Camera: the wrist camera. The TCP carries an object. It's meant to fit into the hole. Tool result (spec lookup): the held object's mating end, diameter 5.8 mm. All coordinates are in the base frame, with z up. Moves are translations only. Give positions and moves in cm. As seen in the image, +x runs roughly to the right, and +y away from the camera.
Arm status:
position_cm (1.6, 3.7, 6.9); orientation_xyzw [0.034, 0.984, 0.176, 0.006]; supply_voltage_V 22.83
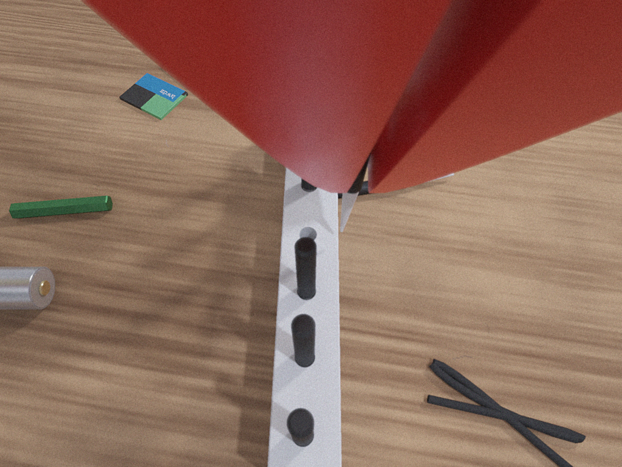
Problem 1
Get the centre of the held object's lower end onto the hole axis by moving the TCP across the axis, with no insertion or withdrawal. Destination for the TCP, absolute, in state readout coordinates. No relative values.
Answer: (0.3, 4.0, 6.9)
